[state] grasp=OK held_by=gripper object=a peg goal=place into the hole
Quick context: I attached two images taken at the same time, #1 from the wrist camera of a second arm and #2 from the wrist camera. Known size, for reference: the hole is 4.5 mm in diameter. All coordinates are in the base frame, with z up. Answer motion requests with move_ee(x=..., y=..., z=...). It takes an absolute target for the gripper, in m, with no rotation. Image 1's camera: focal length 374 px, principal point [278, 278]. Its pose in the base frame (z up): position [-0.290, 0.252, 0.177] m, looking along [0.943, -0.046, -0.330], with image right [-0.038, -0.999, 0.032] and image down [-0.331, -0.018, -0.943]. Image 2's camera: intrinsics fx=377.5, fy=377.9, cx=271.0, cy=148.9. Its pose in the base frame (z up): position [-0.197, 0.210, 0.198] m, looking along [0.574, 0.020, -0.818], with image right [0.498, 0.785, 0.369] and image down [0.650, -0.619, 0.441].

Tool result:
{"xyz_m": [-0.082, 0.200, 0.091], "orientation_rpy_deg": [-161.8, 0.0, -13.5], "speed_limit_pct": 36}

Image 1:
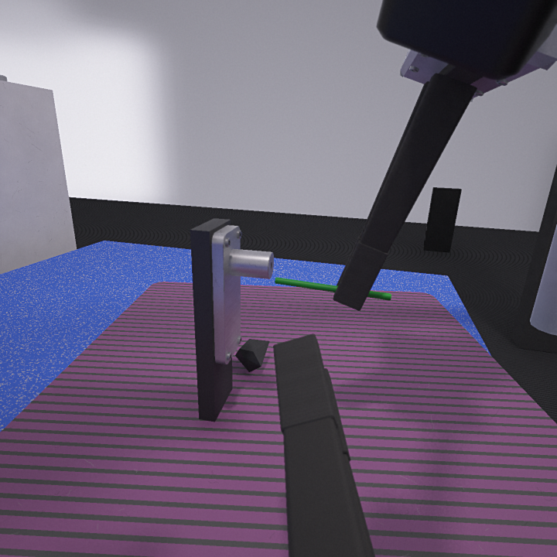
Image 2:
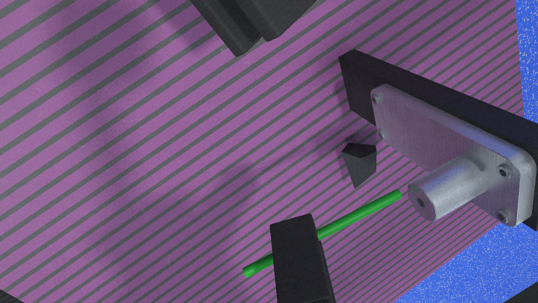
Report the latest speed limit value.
36%
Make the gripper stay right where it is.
move_ee(x=-0.082, y=0.200, z=0.091)
